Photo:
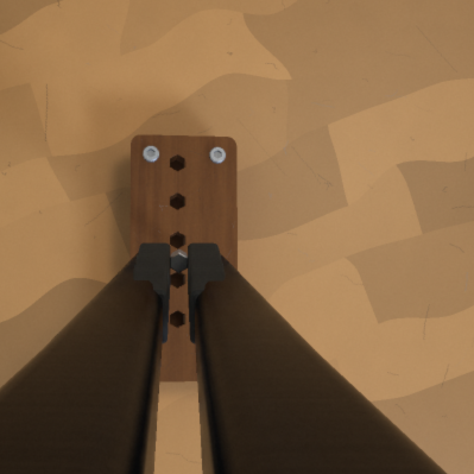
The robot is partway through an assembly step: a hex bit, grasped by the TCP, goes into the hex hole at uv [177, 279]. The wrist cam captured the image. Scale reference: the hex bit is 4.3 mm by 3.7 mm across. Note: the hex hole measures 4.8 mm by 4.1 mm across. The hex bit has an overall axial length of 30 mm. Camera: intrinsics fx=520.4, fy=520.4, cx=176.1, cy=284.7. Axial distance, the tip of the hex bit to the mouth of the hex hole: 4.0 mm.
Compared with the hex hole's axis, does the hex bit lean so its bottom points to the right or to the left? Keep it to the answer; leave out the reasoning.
right

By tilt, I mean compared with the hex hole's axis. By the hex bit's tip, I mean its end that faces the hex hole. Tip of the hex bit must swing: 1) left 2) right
1

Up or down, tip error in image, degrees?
Up 9.0°

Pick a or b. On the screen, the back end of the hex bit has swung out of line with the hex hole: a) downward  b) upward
a

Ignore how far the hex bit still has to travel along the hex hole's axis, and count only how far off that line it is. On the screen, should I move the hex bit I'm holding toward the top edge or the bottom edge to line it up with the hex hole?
bottom
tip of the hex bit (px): x=179, y=256
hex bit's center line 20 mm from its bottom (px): x=179, y=260
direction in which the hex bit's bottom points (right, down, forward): [0.00, -0.09, 1.00]
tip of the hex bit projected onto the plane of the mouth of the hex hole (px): x=178, y=258
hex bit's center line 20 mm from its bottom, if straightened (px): x=185, y=246
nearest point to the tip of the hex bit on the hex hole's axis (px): x=178, y=278
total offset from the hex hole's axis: 5.6 mm
